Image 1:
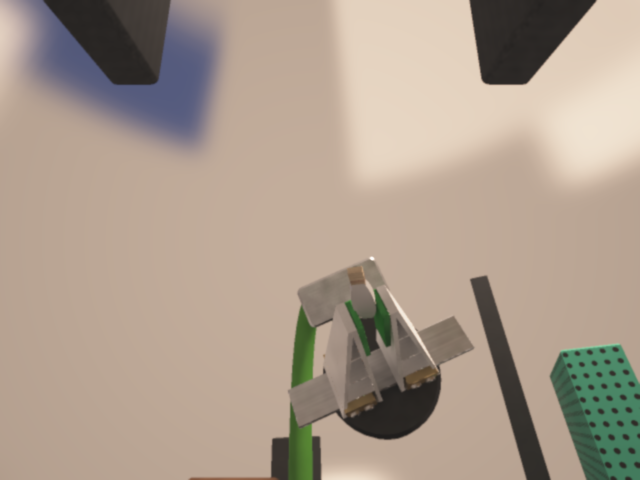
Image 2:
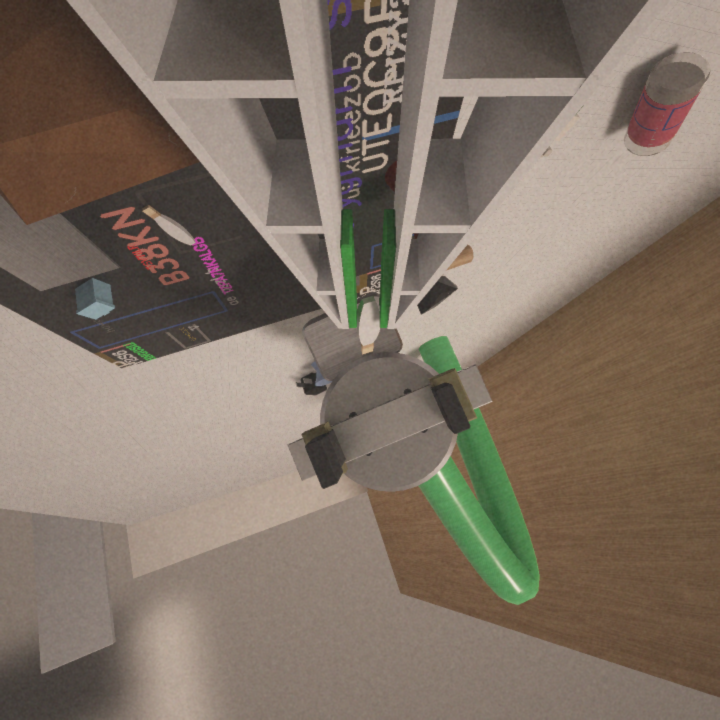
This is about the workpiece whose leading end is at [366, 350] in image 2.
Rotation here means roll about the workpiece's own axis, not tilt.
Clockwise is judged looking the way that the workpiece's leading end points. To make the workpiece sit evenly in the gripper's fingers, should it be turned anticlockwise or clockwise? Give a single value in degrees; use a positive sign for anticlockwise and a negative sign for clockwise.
-19.5
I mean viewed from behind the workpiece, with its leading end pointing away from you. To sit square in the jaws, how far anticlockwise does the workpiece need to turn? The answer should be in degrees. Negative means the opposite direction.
-19.5
